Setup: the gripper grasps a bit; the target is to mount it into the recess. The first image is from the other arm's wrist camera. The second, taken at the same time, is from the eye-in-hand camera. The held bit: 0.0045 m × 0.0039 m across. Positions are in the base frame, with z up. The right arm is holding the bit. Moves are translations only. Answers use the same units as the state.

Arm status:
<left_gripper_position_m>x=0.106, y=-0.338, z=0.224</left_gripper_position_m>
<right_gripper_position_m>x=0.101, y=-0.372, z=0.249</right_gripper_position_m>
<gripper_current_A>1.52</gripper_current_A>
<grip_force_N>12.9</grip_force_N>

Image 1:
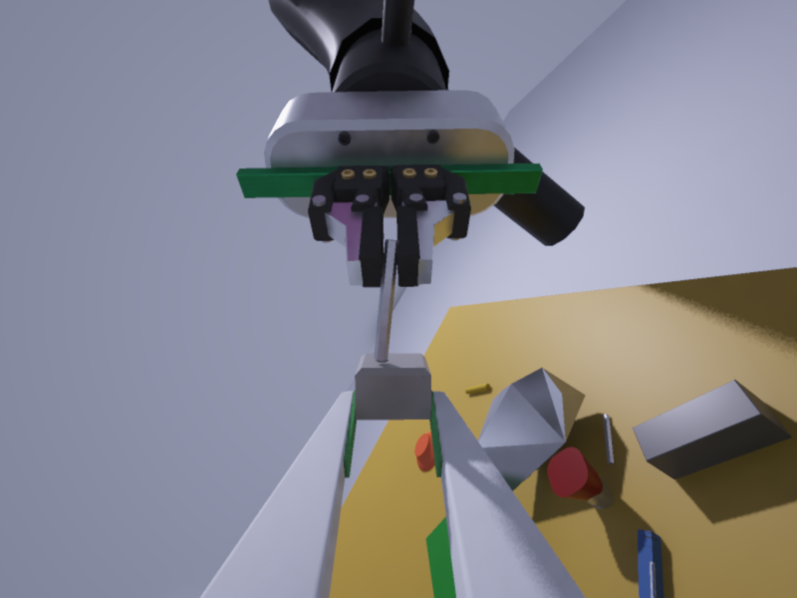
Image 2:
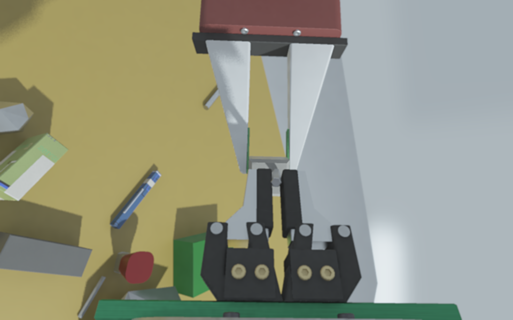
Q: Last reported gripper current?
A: 1.52 A
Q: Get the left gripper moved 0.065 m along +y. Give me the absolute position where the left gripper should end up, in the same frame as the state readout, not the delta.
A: x=0.106, y=-0.273, z=0.224
